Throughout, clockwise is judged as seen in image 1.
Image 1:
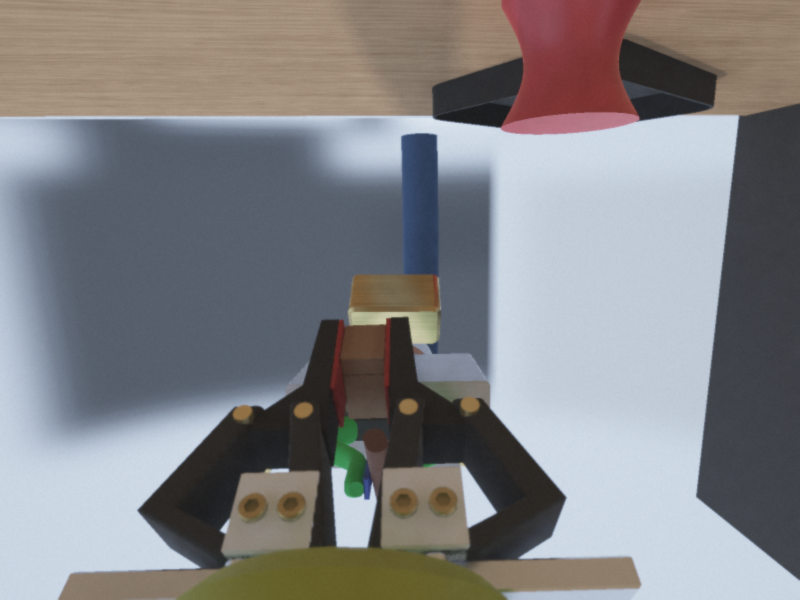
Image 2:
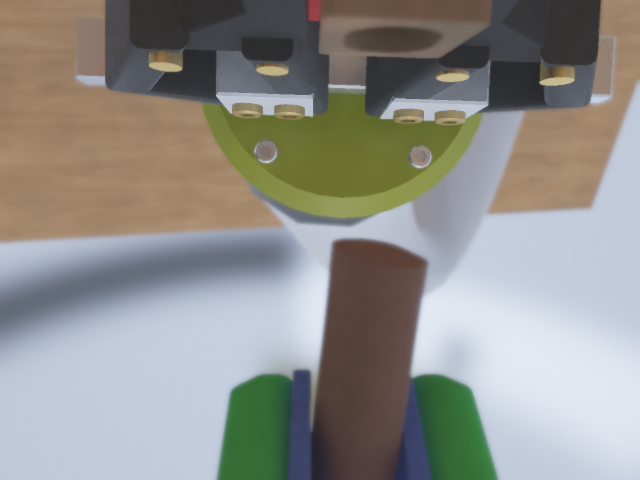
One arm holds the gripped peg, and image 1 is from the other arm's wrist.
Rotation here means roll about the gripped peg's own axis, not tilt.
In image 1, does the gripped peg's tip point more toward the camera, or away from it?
toward

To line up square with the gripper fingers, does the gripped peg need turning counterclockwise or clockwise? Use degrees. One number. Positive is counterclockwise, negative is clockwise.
-22.3
